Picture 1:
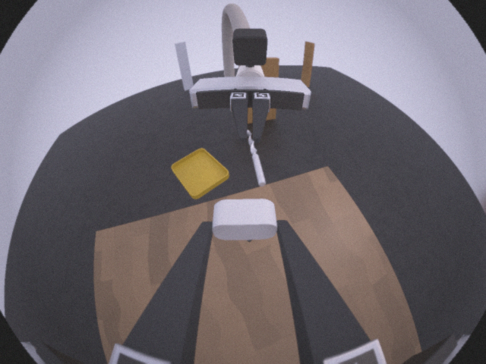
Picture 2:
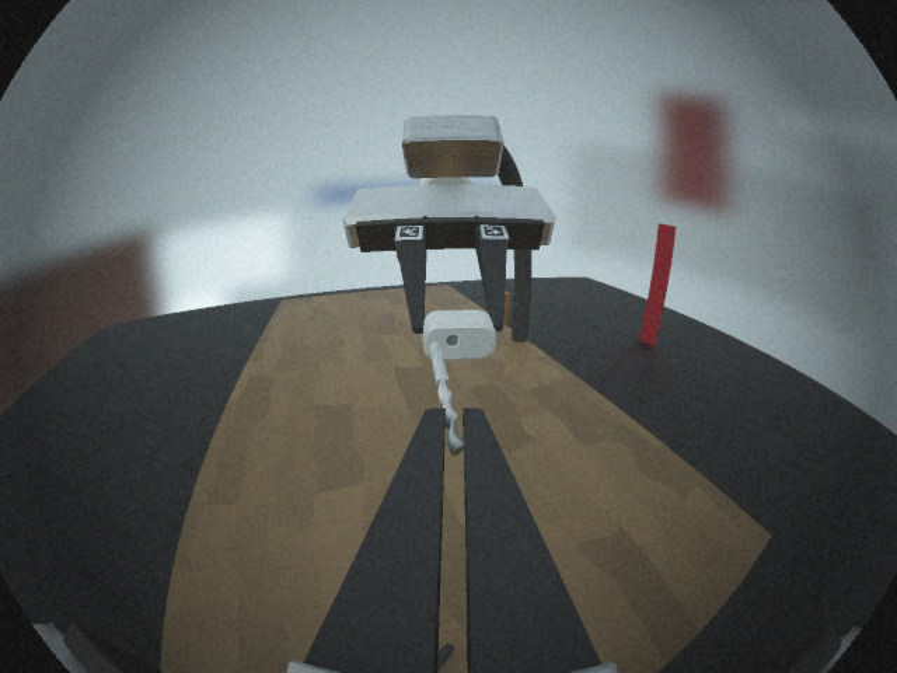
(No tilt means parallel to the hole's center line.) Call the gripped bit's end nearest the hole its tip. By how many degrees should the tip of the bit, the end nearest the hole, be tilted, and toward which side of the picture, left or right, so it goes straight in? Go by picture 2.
6° to the right

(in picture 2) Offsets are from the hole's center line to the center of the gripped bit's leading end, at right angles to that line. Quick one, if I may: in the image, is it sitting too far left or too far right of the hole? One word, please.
left

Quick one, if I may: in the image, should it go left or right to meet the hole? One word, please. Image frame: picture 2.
right

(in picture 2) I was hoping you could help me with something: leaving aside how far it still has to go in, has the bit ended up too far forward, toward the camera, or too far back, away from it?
forward

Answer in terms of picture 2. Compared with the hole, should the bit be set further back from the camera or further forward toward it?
Further back

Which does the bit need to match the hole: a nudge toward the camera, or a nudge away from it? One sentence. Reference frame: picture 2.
It needs a nudge away from the camera.
